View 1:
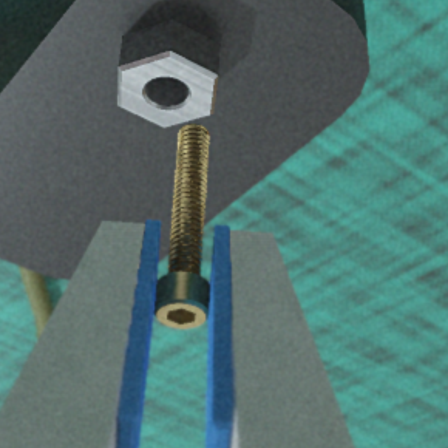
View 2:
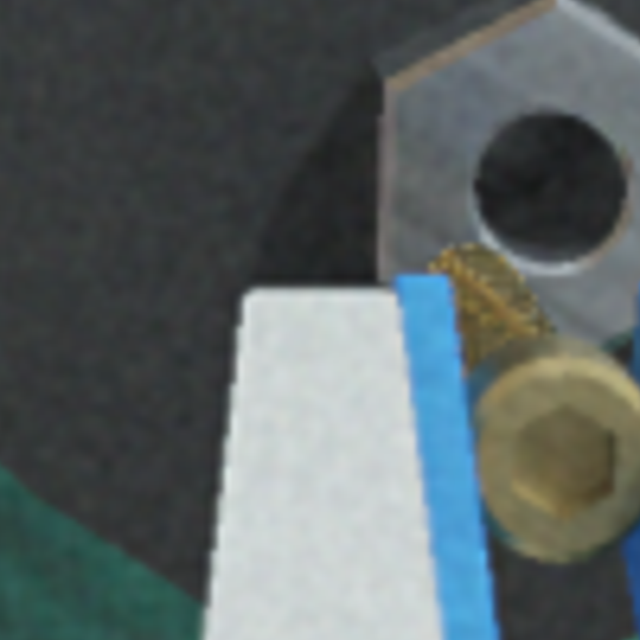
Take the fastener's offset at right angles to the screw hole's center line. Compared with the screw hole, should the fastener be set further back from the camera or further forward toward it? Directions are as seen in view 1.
Further back
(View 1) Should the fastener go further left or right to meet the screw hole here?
left
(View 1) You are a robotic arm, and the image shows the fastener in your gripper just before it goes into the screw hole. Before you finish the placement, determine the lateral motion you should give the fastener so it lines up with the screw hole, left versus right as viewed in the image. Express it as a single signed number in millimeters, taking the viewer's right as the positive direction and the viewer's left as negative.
-3.0 mm
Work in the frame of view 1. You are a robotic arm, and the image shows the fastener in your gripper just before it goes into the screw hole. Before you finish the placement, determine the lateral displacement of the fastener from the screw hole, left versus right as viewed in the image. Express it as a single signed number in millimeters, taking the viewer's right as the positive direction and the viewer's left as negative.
+3.0 mm
